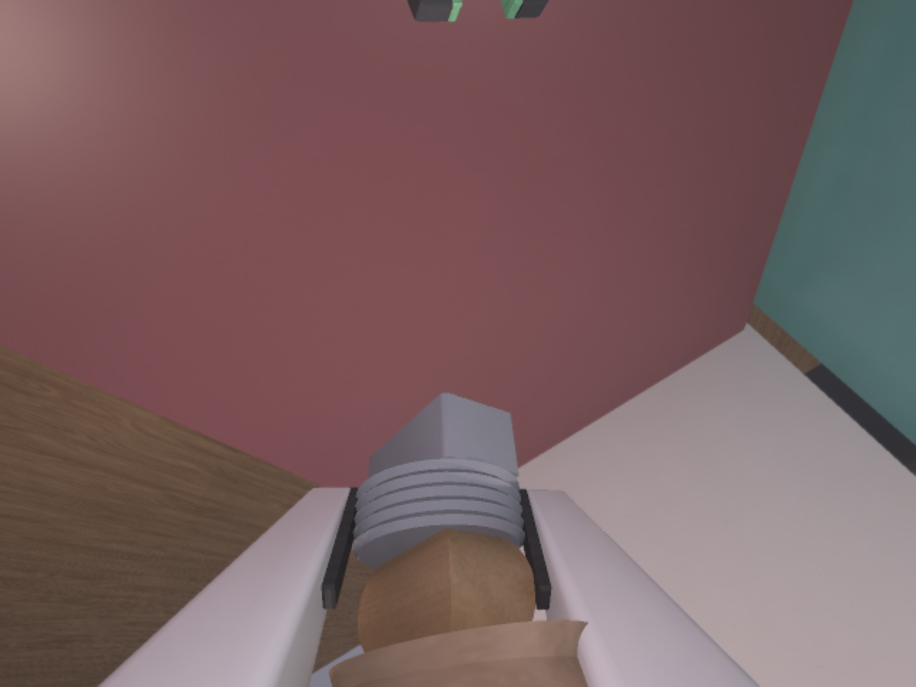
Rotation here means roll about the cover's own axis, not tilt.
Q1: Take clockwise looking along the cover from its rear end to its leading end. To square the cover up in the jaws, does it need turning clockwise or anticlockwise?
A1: Anticlockwise
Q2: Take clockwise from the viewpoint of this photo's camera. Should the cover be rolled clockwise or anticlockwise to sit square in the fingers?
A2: Anticlockwise
